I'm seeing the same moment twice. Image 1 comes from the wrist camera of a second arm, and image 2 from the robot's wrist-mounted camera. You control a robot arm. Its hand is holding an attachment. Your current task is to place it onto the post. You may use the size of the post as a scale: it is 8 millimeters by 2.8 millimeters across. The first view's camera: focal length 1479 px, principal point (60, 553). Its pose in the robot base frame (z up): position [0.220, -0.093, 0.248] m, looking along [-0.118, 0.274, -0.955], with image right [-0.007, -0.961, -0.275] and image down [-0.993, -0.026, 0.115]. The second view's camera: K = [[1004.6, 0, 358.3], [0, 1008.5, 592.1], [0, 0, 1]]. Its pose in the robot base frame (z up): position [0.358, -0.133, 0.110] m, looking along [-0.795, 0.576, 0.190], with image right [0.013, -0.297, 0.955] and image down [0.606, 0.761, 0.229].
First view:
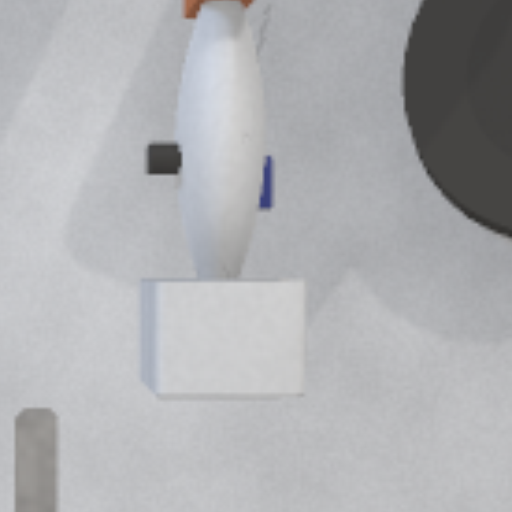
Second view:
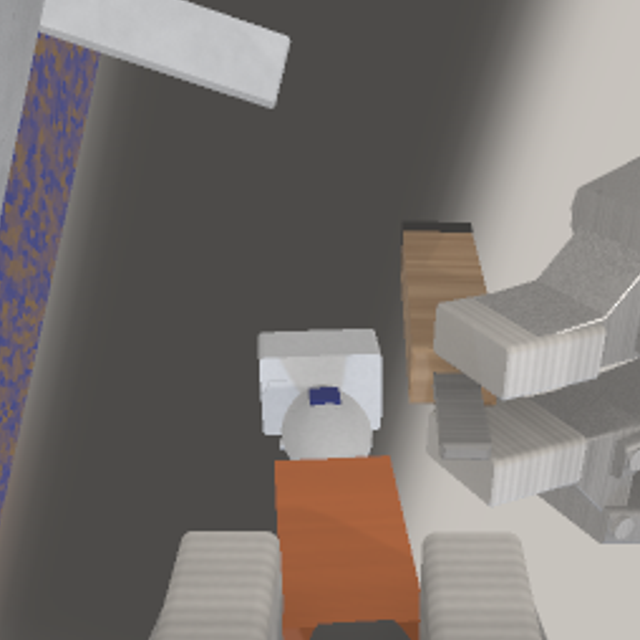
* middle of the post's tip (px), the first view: (37, 408)
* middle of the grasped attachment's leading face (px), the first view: (216, 389)
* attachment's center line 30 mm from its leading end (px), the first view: (221, 13)
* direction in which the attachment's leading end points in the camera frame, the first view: [0.01, 0.98, 0.20]
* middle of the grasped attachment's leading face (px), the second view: (317, 367)
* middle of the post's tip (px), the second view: (466, 453)
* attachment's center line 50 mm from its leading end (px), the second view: (344, 565)
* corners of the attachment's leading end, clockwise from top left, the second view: (257, 331), (375, 327), (374, 401), (262, 406)
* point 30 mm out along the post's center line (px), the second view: (483, 563)
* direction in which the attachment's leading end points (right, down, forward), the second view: [-0.09, -0.61, 0.79]
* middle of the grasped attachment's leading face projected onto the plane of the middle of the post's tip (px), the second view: (318, 363)
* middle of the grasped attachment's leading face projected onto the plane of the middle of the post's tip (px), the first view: (216, 409)
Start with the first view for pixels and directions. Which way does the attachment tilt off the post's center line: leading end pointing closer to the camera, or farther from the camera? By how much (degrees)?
farther, 6°
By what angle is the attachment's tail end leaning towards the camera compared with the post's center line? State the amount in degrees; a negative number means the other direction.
6
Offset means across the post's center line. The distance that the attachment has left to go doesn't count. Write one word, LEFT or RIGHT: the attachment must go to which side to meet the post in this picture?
LEFT
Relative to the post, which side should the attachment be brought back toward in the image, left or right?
Left
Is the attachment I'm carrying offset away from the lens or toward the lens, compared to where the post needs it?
It's offset away from the lens.
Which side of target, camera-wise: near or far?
Far.
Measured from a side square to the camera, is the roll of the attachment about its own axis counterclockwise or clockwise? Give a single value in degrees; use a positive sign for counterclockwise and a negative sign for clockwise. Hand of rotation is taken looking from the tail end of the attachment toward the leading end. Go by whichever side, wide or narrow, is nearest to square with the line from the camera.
7
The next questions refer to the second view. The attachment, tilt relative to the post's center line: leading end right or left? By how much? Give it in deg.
left, 6°
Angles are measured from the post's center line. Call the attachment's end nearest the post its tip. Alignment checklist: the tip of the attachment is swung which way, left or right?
left
